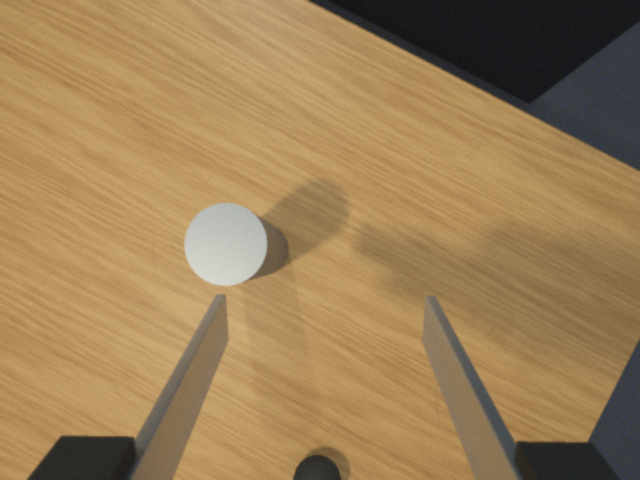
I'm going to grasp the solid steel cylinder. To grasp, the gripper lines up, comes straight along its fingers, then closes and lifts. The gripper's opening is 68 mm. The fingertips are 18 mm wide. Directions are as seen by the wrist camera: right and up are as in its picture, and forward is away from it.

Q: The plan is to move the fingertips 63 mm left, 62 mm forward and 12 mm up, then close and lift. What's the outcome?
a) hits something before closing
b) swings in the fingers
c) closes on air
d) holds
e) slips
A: a

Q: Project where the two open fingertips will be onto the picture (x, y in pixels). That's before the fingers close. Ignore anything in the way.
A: (123, 271) and (263, 273)

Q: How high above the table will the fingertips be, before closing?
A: 99 mm
